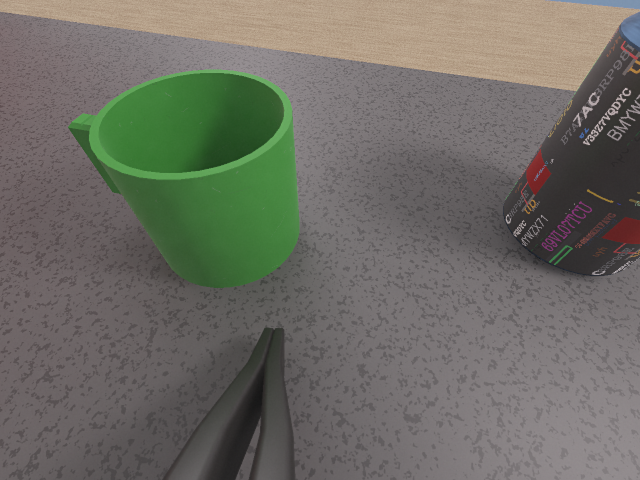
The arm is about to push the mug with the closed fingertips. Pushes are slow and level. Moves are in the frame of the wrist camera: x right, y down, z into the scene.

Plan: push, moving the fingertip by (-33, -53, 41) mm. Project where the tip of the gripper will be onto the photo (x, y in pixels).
(228, 233)

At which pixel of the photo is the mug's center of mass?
(210, 189)

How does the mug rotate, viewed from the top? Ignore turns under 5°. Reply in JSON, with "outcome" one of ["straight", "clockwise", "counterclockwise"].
{"outcome": "straight"}
